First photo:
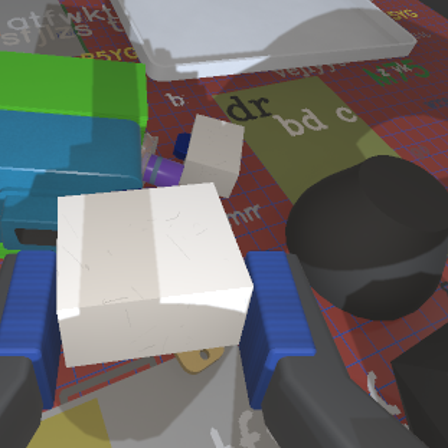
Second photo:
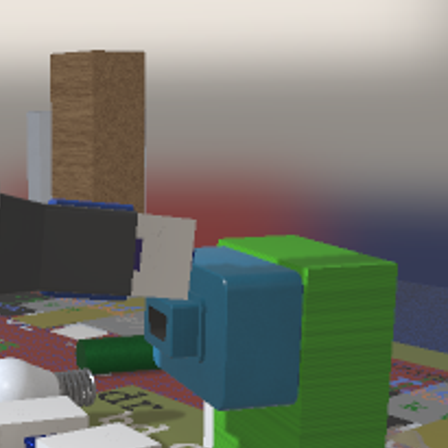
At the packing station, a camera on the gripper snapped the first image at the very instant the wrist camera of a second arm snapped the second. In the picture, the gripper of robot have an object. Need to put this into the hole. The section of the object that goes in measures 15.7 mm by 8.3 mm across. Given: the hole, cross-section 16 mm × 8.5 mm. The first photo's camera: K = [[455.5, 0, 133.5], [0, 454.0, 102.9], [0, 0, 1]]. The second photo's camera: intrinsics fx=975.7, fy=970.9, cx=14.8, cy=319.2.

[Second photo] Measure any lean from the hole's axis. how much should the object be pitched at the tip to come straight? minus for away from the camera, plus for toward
+7°
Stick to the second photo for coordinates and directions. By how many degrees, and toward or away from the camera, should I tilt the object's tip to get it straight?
7 degrees, toward the camera.
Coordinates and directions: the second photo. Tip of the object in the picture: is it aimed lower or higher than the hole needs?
lower
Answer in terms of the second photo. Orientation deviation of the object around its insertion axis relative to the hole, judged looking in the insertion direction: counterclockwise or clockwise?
counterclockwise
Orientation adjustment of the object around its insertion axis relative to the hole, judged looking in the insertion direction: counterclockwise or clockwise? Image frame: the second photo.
clockwise
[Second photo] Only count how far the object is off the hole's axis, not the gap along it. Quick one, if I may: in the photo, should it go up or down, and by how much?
Down, 18 mm
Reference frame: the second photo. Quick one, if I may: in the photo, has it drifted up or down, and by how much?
Up, 18 mm
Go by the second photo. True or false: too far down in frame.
False
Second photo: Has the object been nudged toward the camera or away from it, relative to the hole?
Toward it
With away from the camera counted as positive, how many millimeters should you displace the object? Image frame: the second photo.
27 mm
